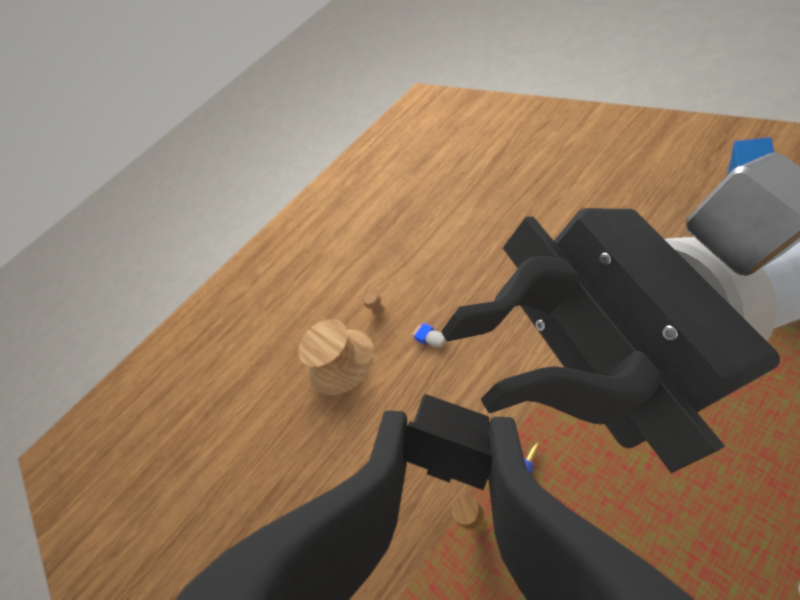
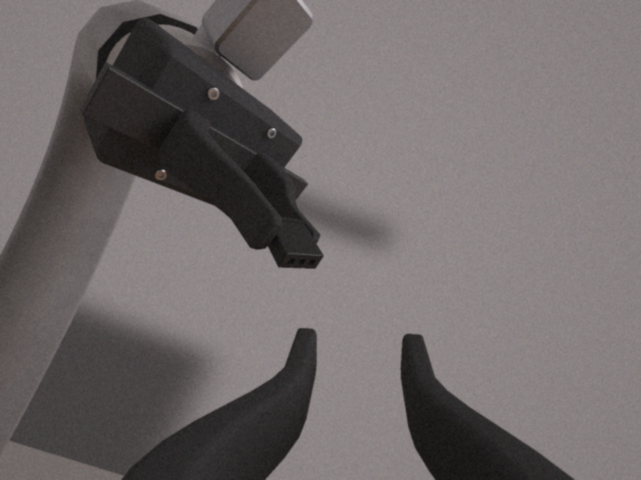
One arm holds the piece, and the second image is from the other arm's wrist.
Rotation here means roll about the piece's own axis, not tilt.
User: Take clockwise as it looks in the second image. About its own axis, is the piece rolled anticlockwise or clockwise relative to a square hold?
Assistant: Anticlockwise
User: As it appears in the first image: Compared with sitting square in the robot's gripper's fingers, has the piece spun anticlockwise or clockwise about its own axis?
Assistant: Clockwise
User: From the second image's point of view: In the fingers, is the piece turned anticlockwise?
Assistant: Yes
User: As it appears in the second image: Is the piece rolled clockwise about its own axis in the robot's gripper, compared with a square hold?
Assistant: No
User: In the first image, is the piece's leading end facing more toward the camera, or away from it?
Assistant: Away
